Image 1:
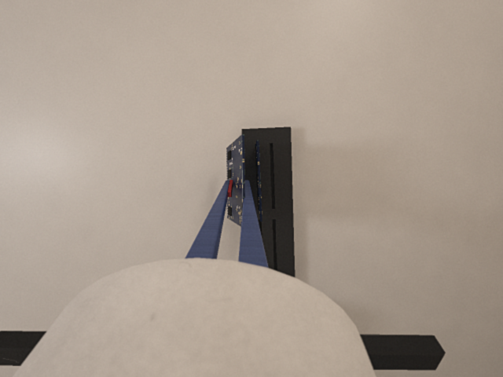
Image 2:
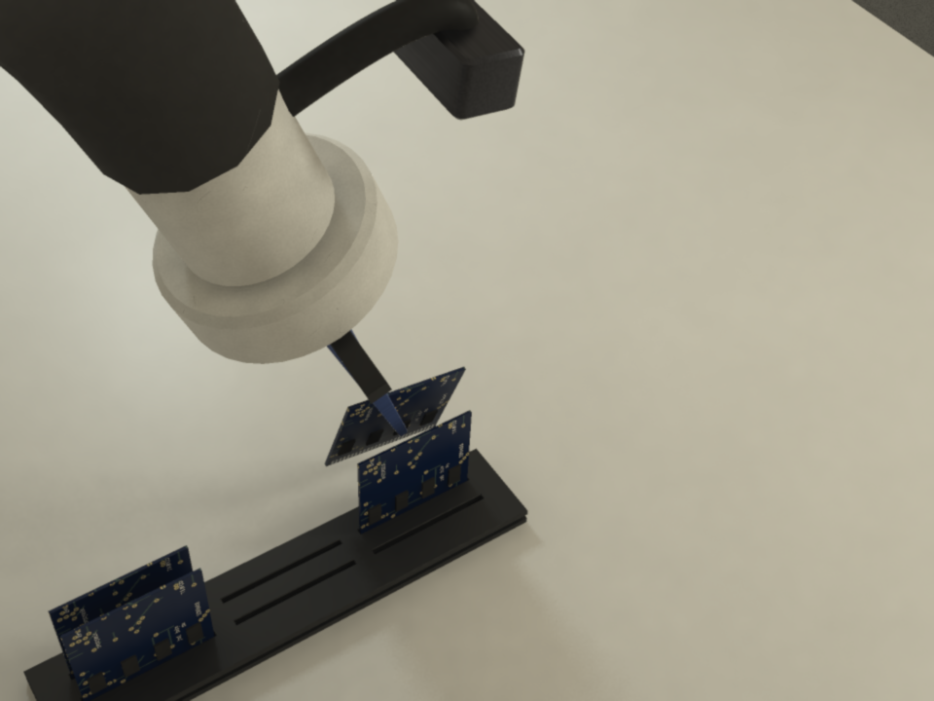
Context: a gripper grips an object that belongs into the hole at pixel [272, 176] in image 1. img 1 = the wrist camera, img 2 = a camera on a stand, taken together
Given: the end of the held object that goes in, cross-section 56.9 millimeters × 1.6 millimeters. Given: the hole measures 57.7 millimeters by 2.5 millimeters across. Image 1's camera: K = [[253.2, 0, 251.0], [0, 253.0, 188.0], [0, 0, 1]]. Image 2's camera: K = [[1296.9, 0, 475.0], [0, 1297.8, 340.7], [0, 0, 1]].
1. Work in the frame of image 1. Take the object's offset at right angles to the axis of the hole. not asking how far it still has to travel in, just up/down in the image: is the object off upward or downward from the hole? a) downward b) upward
a
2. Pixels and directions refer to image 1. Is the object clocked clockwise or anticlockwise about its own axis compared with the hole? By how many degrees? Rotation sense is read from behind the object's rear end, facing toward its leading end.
clockwise, 3 deg
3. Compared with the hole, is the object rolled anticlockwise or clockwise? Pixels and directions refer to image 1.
clockwise
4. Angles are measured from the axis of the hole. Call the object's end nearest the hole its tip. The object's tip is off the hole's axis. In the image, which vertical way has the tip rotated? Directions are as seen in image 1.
Down
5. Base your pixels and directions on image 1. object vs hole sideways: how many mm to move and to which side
37.7 mm, right
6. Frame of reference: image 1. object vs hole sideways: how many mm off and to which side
37.7 mm, left
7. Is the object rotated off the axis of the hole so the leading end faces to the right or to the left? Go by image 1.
left
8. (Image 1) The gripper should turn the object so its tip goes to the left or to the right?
So the tip goes to the right.
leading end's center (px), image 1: (227, 182)
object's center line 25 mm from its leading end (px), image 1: (233, 182)
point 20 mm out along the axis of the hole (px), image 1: (274, 178)
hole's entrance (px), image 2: (428, 523)
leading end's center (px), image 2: (380, 445)
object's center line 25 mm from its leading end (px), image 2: (392, 419)
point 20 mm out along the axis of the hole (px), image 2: (429, 496)
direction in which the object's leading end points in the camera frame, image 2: [-0.27, 0.51, 0.81]
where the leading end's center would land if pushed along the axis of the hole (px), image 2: (381, 468)
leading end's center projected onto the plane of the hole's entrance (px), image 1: (229, 181)
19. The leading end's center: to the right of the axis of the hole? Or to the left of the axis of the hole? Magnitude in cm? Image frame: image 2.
left, 2.22 cm
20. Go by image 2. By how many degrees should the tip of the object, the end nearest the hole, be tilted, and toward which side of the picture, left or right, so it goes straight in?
13° to the right
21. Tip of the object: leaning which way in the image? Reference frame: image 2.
Left
